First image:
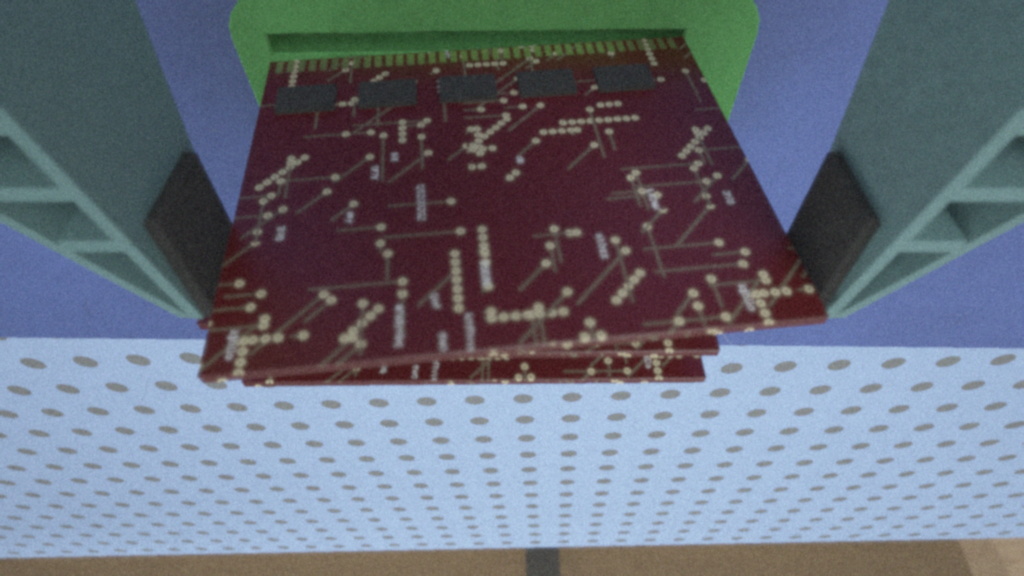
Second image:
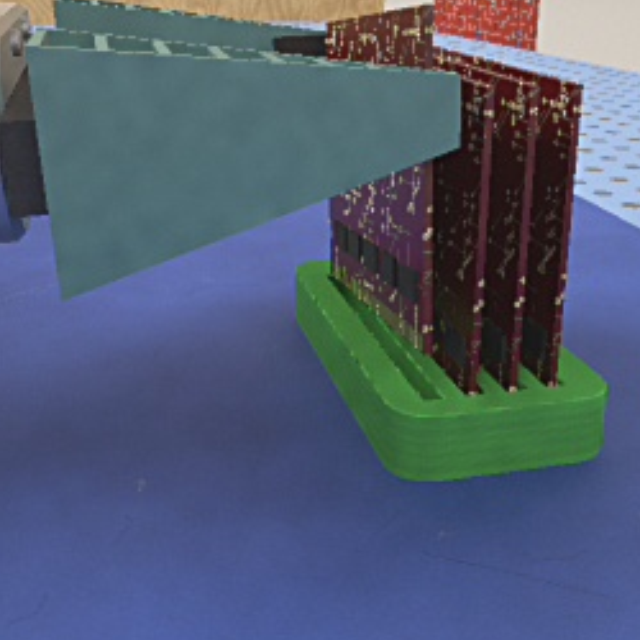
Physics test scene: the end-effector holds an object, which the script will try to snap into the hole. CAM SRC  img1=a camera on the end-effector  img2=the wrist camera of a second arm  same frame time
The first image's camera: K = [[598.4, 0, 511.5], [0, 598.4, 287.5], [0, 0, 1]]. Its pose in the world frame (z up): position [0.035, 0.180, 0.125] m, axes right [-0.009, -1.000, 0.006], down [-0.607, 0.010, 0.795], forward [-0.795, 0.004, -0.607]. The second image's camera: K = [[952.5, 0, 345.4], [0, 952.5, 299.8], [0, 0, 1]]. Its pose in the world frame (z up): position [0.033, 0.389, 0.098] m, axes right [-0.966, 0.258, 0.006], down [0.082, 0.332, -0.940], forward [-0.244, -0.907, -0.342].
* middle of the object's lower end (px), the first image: [481, 52]
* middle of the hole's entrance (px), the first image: [475, 42]
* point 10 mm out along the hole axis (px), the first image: [474, 71]
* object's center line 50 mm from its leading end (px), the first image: [509, 248]
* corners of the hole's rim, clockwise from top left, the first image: [266, 35], [684, 30], [680, 49], [273, 53]
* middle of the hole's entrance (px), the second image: [375, 326]
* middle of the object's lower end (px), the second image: [372, 307]
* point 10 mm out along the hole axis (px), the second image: [376, 286]
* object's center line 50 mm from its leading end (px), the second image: [370, 92]
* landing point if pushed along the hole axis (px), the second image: [372, 324]
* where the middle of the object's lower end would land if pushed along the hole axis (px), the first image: [482, 39]

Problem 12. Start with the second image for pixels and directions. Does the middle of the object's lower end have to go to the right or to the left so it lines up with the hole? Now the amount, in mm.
right, 1 mm

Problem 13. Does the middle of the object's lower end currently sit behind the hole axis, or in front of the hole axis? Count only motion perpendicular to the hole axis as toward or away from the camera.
behind

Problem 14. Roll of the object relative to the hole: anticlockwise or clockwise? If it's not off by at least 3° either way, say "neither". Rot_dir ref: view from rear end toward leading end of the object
neither

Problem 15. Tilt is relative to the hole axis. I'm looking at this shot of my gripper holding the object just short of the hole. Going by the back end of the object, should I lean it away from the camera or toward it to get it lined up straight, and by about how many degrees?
Toward the camera, 6°

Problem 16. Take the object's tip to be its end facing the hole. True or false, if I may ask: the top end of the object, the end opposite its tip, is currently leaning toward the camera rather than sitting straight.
False

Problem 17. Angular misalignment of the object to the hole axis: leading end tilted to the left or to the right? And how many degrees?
right, 1°

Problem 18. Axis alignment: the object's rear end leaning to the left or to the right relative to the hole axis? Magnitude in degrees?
left, 1°
